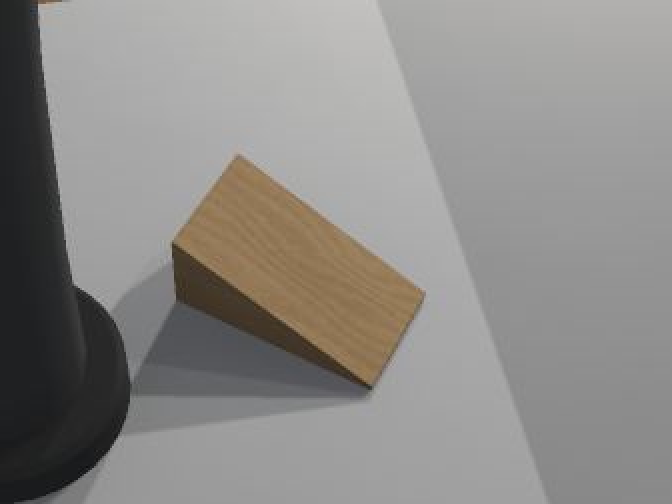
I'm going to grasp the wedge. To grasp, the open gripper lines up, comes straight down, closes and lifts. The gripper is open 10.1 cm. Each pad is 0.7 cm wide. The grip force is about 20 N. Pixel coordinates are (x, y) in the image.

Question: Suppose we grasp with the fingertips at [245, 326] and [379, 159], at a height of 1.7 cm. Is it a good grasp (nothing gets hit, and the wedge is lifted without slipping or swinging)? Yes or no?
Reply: Yes
